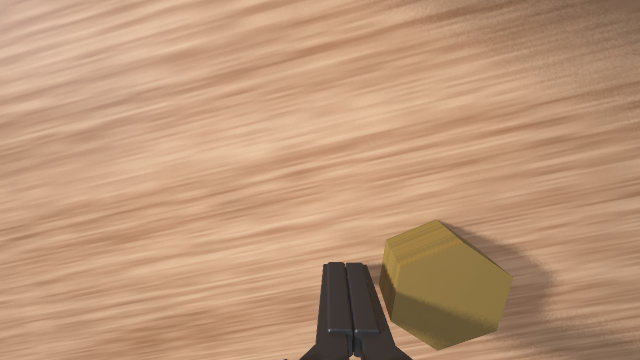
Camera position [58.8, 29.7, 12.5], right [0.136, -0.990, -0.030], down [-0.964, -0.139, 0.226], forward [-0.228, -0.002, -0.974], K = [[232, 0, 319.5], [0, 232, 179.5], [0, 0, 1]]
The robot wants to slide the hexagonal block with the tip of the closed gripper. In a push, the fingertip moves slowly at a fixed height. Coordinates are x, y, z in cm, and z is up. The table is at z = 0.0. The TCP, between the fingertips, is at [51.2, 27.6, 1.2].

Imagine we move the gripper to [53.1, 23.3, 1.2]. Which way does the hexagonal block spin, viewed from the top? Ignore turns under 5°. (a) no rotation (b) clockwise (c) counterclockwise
b
